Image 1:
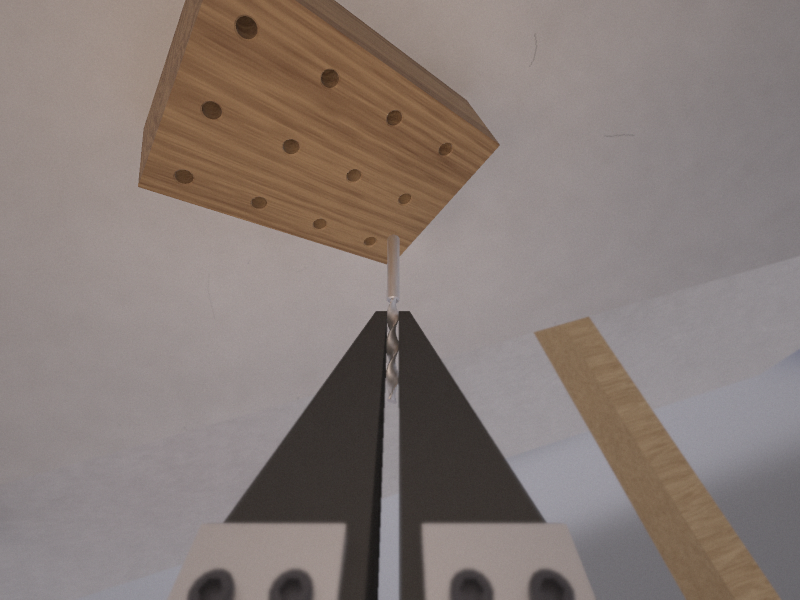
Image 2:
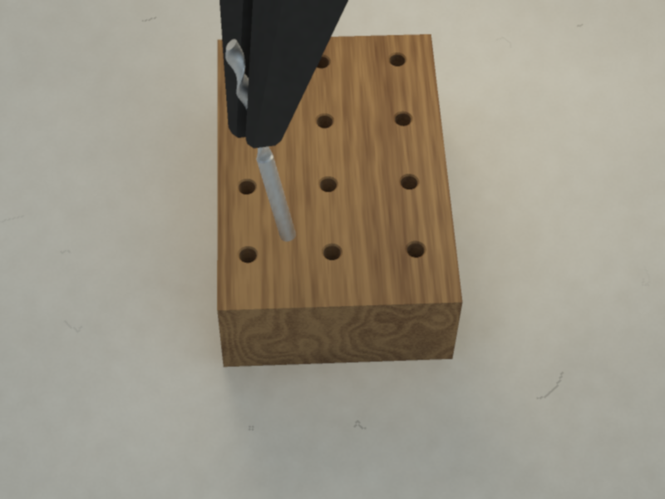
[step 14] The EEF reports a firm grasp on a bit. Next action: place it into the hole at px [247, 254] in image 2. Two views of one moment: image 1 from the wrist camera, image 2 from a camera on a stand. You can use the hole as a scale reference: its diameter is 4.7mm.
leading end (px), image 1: [393, 237]
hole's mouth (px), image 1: [370, 242]
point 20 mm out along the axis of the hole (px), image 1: [384, 280]
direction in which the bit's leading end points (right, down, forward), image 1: [0.00, -0.82, 0.57]
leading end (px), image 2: [288, 236]
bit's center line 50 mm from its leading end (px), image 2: [243, 86]
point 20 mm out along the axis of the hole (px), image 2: [244, 211]
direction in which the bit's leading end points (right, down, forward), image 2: [0.19, 0.71, 0.68]
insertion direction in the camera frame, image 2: [-0.02, 0.56, 0.83]
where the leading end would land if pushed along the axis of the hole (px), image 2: [288, 254]
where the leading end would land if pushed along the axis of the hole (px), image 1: [387, 222]
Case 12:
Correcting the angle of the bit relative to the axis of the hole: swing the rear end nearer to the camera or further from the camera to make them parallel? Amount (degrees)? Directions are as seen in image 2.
nearer, 12.7°
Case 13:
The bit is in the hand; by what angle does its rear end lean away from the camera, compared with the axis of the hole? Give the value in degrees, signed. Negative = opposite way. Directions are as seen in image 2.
12.7
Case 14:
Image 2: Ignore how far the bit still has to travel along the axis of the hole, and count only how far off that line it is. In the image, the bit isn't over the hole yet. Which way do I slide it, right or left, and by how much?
Left, 11 mm
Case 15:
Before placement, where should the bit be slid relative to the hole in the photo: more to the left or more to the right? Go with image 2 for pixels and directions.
It should be slid more to the left.
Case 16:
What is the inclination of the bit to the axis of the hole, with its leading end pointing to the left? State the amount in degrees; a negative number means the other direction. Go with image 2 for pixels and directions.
-10.9
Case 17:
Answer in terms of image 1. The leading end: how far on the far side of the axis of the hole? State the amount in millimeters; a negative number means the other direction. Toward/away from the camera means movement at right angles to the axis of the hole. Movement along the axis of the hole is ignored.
-7
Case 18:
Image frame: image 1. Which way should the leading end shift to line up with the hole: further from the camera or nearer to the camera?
further
